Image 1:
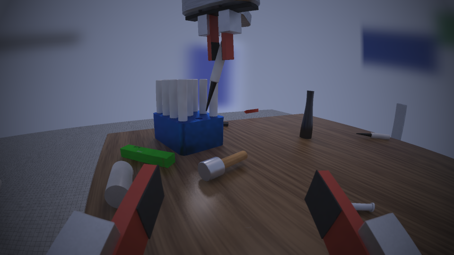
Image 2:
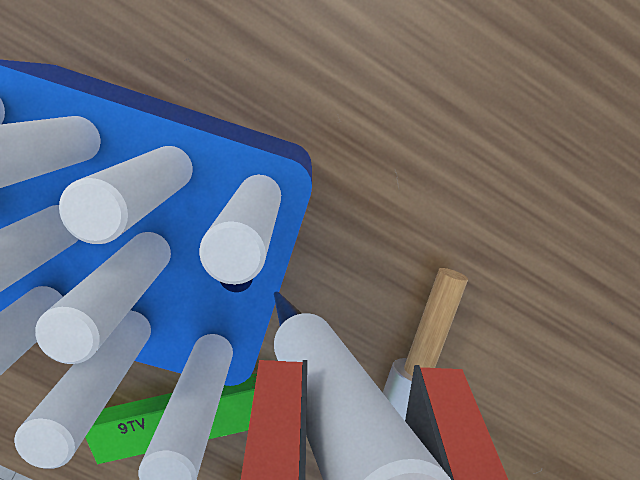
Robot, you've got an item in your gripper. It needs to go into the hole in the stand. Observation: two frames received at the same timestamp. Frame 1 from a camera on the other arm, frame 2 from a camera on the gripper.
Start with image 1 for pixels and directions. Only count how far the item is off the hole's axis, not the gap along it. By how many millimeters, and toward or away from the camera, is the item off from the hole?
9 mm toward the camera.
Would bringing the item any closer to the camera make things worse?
Yes
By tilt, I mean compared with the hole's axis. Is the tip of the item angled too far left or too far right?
Too far left
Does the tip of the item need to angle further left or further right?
Further right
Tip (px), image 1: [206, 111]
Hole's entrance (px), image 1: [199, 118]
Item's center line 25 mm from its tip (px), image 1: [210, 94]
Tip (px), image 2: [276, 294]
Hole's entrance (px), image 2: [235, 276]
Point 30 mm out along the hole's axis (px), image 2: [220, 314]
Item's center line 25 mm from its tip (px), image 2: [289, 317]
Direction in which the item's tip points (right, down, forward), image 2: [-0.22, -0.13, 0.97]
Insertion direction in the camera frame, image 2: [-0.02, -0.28, 0.96]
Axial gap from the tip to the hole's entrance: 13 mm
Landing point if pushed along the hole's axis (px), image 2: [279, 278]
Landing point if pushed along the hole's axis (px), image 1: [206, 119]
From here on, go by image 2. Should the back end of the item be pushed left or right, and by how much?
Left, 9°
